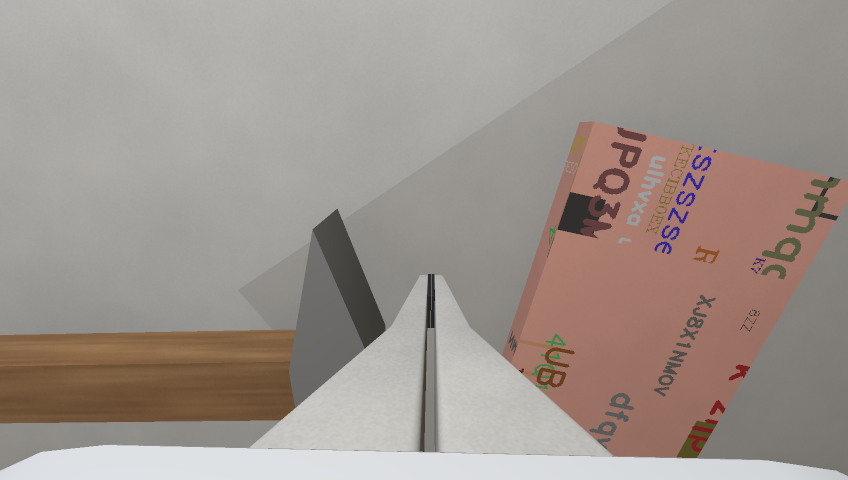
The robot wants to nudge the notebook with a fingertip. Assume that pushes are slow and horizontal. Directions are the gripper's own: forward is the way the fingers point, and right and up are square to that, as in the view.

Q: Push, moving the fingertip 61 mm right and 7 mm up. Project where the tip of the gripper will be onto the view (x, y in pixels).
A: (582, 275)

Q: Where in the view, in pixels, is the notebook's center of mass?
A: (633, 329)

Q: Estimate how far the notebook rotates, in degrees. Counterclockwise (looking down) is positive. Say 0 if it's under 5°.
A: -11

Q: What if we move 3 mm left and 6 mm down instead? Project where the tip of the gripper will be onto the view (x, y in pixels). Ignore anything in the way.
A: (423, 301)

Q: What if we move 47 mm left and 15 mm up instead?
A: (315, 252)
